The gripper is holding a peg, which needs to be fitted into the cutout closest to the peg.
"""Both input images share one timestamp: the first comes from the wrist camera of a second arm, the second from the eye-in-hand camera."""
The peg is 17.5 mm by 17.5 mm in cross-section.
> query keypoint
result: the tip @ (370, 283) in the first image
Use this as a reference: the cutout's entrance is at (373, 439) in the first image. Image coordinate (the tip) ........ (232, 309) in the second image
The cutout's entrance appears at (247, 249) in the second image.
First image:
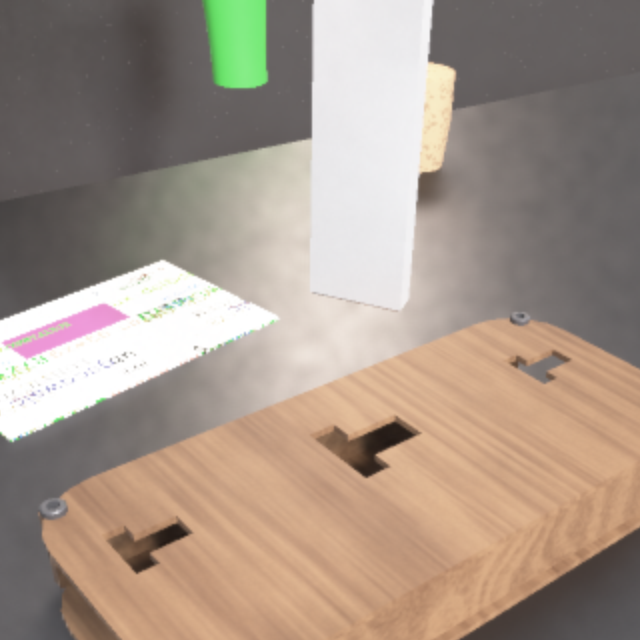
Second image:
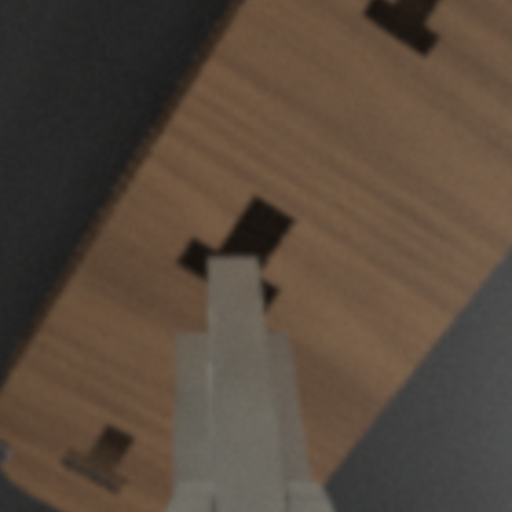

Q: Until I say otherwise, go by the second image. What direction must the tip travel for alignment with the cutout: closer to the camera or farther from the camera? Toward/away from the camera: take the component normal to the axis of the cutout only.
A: Farther

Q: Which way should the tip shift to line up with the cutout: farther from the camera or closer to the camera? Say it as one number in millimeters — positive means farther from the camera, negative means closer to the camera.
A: 3

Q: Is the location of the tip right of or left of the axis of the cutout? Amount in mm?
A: 2 mm left

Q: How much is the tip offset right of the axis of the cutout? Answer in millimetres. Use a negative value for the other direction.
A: -2

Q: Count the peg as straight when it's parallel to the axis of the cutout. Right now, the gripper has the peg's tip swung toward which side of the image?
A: Left

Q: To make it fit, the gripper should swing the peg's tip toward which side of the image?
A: Right

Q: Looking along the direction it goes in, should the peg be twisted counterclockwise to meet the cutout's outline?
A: No.

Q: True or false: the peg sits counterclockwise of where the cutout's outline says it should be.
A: True.

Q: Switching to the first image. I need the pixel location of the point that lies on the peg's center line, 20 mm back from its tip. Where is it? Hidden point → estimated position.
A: (375, 181)

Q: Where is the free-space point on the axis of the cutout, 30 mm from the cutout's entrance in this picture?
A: (374, 308)

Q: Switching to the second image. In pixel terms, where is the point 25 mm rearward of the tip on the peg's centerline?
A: (237, 383)

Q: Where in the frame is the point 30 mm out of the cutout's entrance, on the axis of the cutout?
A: (245, 319)

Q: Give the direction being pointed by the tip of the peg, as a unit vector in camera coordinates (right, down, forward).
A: [-0.03, -0.49, 0.87]

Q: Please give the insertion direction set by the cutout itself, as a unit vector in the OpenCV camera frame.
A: [0.02, -0.49, 0.87]

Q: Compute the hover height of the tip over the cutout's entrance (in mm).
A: 33

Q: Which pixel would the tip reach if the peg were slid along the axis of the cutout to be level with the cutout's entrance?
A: (235, 231)

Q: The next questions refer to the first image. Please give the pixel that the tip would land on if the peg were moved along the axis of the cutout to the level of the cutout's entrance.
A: (369, 429)

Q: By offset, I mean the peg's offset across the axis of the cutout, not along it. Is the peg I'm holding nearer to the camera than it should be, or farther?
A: It's farther than it should be.
